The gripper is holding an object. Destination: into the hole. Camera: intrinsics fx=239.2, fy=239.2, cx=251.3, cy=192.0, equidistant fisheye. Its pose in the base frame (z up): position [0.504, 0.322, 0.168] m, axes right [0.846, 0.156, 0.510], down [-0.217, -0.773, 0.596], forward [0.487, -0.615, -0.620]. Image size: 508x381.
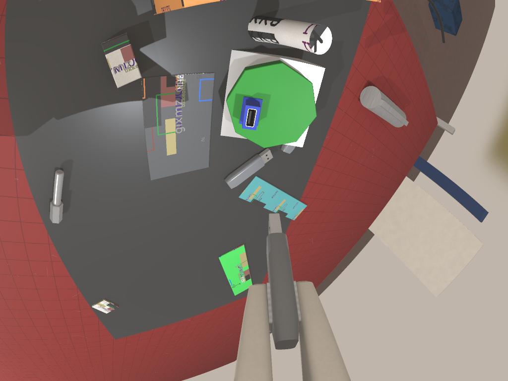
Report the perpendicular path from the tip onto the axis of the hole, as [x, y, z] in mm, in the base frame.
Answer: [-9.6, 15.2, -5.6]
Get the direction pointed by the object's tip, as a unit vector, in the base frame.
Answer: [0.50, 0.00, -0.87]
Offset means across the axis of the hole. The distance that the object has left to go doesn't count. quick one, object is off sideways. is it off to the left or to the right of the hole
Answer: to the right
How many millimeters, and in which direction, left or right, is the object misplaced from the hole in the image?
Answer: 7 mm, right
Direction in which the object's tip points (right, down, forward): [-0.02, -0.62, 0.78]
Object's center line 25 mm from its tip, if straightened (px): (279,270)
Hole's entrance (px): (251,117)
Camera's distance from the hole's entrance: 16.8 cm
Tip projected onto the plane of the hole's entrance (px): (263,139)
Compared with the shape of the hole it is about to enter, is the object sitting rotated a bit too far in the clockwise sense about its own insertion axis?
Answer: No
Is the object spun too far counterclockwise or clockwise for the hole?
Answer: Counterclockwise
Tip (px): (273,222)
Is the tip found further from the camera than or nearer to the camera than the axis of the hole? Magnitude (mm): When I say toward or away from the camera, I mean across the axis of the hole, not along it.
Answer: Further, 18 mm
